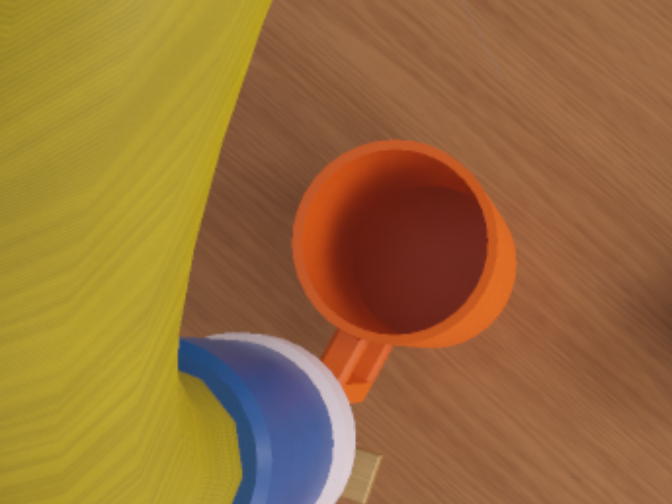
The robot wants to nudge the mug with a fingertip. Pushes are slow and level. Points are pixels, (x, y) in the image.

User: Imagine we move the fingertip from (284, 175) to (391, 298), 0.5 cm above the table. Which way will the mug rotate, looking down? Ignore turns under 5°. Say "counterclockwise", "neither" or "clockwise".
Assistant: counterclockwise
